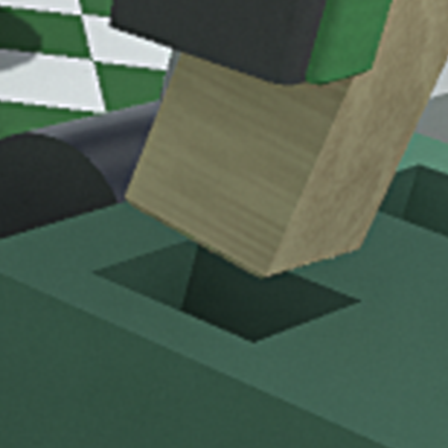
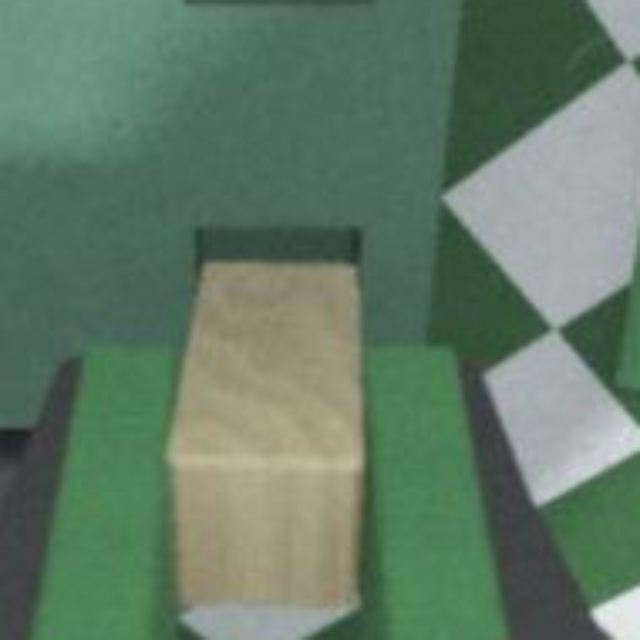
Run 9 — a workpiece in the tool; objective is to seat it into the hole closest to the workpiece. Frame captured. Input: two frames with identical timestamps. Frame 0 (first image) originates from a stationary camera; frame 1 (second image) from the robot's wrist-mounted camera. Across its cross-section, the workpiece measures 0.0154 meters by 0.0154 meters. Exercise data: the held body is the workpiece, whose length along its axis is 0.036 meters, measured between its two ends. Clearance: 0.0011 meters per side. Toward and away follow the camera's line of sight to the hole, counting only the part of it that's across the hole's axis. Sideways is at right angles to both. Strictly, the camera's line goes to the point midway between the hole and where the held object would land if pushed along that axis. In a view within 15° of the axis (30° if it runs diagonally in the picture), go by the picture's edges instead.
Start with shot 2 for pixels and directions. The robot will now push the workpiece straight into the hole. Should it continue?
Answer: No. Tilt the workpiece's rear end 2° right and 7° away from the camera, pivoting on its tip. Then slide it straight in.
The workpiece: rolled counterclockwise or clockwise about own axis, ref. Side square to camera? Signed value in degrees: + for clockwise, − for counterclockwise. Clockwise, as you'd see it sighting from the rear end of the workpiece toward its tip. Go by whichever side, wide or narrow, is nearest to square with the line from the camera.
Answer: -3
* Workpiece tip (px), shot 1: (239, 229)
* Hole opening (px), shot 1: (225, 286)
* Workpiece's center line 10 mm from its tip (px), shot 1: (283, 127)
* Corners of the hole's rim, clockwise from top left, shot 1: (89, 272), (200, 235), (362, 301), (253, 343)
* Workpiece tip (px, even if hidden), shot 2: (280, 328)
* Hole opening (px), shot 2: (278, 298)
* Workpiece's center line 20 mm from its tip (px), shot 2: (272, 431)
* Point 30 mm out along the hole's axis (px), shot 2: (279, 483)
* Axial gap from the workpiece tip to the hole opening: 5.6 mm
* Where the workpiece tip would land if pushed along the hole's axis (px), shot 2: (280, 298)
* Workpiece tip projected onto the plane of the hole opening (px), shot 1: (223, 286)
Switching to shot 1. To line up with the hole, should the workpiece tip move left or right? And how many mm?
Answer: 0.2 mm right
